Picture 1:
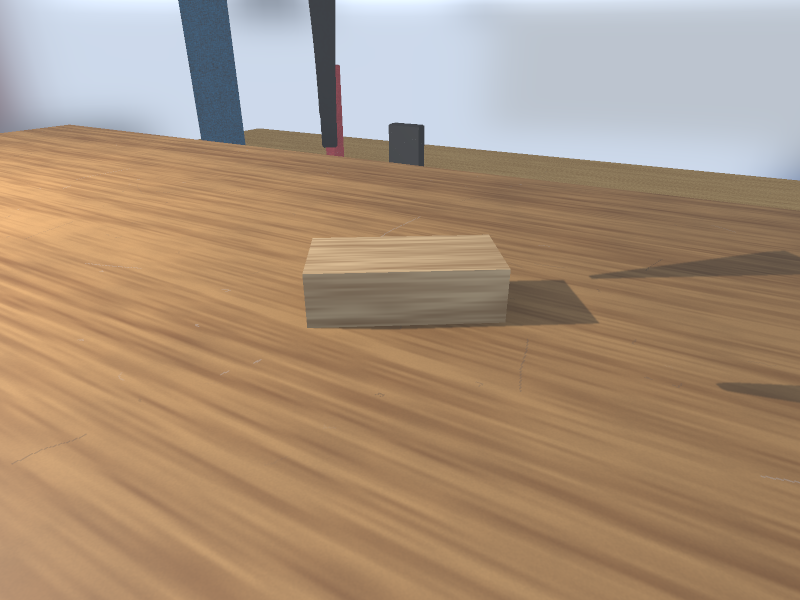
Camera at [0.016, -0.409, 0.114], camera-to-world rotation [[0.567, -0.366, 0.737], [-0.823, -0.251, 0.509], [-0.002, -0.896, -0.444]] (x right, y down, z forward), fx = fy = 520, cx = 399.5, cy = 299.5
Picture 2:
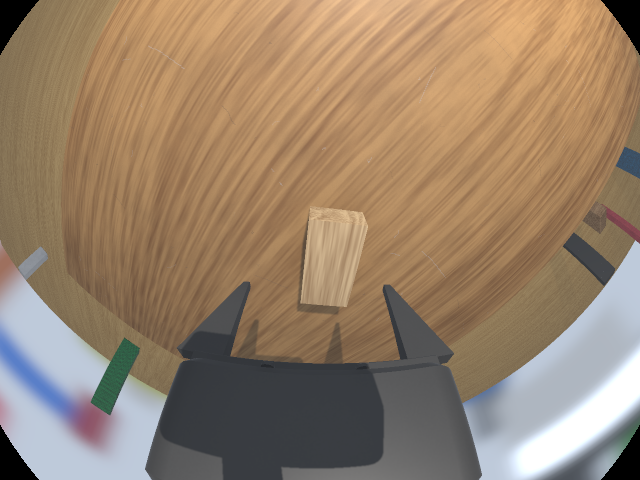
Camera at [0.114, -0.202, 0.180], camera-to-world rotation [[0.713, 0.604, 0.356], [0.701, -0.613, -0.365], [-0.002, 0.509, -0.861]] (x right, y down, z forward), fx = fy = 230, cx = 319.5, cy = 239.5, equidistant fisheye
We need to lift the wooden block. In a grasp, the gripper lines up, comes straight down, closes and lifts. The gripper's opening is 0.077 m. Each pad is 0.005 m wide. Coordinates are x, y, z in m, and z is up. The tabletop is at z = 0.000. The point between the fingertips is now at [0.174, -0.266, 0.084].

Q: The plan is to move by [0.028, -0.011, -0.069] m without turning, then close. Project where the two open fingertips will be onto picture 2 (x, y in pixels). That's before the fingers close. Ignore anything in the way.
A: [288, 256] and [374, 257]

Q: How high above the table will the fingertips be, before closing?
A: 0.015 m

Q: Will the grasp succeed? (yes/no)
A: yes
